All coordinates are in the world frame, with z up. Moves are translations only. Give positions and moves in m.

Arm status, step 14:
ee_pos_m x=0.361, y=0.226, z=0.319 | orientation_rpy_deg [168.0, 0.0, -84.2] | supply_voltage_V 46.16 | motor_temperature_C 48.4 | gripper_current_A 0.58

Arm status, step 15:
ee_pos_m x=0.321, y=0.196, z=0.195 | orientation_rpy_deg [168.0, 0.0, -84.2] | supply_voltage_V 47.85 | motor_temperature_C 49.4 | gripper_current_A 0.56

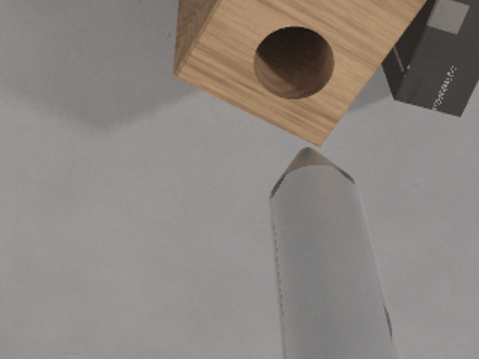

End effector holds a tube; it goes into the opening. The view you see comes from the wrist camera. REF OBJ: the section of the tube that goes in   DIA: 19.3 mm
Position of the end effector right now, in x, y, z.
x=0.321, y=0.196, z=0.195

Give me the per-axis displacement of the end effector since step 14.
x=-0.040, y=-0.030, z=-0.124

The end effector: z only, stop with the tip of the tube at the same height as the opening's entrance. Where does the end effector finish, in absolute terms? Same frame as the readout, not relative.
x=0.321, y=0.196, z=0.152
